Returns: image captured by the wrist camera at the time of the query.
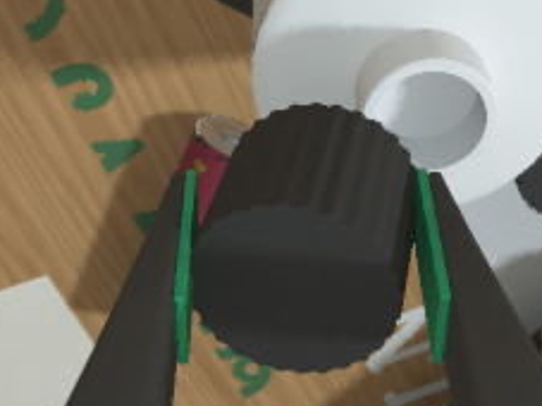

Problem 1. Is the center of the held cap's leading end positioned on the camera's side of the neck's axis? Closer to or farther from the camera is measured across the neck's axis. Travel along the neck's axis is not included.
No
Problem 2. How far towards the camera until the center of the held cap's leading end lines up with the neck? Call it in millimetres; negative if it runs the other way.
2.1
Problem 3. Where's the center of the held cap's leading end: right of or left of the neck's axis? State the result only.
Left
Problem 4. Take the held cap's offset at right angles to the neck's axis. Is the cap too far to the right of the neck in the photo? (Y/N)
N
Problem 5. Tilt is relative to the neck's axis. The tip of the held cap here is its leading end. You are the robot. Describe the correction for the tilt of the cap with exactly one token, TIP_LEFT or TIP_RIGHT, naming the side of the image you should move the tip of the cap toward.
TIP_LEFT
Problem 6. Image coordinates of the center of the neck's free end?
(429, 122)
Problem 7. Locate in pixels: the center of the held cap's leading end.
(323, 186)
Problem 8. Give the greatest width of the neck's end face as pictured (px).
136
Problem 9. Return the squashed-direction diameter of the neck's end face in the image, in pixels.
114
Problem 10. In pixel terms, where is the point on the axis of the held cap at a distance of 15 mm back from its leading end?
(307, 241)
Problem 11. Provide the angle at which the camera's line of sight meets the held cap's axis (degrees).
35.4
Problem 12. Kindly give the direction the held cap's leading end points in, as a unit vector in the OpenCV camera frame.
[0.20, -0.36, 0.91]
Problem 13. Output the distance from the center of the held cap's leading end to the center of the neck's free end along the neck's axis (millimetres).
11.1
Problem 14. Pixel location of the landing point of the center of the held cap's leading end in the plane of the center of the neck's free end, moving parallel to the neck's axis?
(320, 149)
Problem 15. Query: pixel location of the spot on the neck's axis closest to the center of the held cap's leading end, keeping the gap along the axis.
(438, 157)
